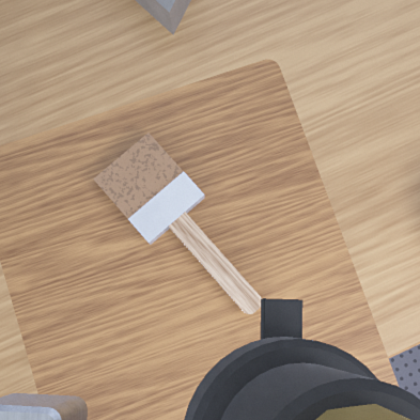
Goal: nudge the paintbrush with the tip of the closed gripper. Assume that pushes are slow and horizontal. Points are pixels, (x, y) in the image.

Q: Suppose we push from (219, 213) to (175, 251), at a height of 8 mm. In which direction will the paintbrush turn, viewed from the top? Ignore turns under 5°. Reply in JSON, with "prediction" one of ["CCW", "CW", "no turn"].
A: {"prediction": "CW"}
